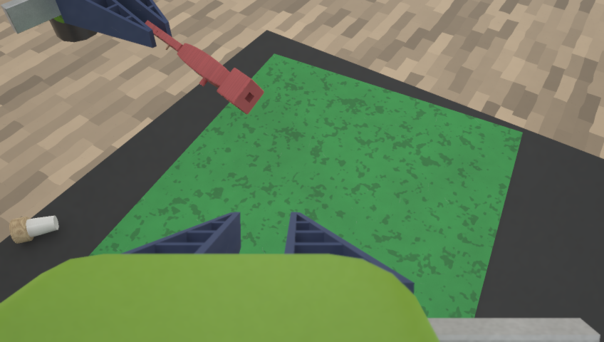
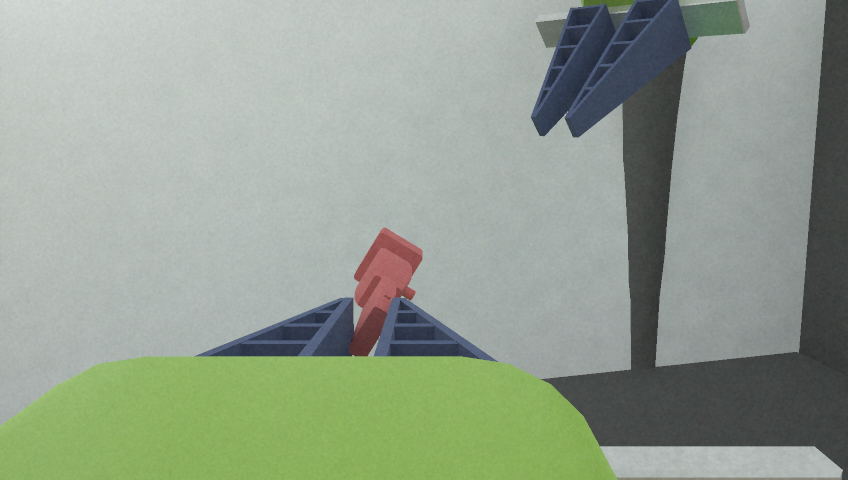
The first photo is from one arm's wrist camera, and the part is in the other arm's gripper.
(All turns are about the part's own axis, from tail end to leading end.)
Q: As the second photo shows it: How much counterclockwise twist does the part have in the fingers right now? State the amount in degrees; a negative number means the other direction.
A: -32
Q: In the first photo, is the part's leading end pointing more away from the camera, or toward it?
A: Toward
